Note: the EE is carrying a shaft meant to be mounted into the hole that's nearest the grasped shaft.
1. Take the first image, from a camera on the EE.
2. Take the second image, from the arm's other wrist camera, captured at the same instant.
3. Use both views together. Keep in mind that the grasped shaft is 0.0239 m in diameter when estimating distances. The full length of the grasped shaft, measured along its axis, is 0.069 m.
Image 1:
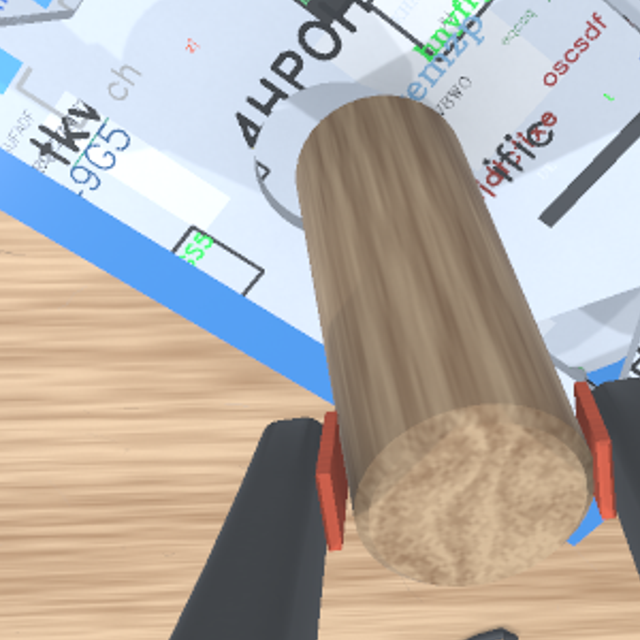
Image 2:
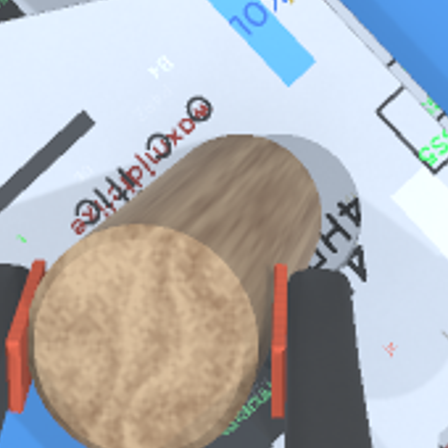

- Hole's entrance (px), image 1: [340, 163]
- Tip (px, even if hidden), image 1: [379, 171]
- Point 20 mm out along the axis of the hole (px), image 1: [343, 233]
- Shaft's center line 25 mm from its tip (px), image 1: [407, 265]
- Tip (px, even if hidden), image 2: [242, 214]
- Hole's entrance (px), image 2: [280, 215]
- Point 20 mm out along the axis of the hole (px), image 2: [274, 248]
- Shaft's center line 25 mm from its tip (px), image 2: [213, 250]
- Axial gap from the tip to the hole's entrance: 2.8 mm
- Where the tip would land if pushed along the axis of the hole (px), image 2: [243, 209]
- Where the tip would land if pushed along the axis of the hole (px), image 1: [378, 162]

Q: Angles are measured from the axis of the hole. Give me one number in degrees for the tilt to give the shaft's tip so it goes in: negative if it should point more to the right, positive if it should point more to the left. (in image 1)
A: -5°

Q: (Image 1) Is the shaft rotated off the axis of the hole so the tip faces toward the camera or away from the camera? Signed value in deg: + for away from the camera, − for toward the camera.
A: -1

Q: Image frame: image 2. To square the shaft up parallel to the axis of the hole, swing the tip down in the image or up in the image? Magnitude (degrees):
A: Up, 2°

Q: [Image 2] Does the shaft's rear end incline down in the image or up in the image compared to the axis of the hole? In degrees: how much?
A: Up, 2°

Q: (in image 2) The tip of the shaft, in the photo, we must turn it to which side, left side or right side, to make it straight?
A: left

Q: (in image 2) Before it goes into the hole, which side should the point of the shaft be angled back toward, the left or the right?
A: It should be angled back toward the left.

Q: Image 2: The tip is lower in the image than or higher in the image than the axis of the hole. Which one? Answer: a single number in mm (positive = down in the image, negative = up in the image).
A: -0.8

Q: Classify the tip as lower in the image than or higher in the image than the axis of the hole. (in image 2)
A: Higher

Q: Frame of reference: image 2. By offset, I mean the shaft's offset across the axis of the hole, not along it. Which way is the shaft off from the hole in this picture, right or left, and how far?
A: Left, 5.5 mm

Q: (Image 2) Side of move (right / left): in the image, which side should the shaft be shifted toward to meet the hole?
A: Right
